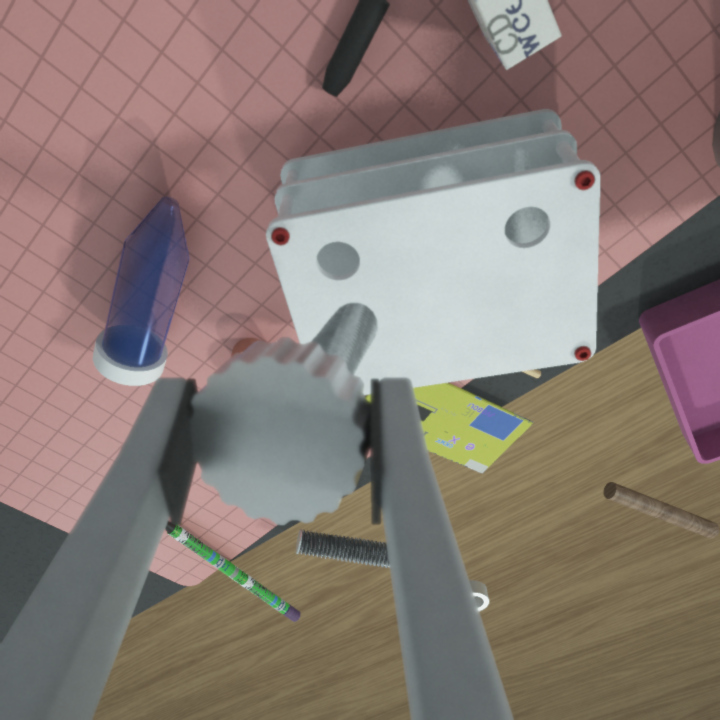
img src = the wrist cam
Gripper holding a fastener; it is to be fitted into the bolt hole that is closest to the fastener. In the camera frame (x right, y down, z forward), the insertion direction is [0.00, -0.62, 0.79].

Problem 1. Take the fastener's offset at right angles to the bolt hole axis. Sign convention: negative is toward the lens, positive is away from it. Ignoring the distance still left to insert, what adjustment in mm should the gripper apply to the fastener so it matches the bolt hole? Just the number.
-6
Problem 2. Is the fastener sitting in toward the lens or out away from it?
out
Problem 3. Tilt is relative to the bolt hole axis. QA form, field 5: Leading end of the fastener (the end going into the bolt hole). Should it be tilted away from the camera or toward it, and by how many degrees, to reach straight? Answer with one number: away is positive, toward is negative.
-19°
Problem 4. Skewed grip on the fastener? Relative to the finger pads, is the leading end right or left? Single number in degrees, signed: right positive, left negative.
10
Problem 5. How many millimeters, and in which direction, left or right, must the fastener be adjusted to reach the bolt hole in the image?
7 mm, left
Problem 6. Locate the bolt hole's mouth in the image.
(338,261)
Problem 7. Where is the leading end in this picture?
(355,324)
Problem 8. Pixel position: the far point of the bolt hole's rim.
(337,280)
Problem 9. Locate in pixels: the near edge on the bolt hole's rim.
(338,241)
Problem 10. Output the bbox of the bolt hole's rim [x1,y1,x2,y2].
[316, 241, 360, 280]
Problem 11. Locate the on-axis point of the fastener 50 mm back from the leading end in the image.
(321,374)
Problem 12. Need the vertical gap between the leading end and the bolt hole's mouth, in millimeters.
32 mm
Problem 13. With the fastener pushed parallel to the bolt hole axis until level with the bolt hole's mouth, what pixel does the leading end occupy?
(356,275)
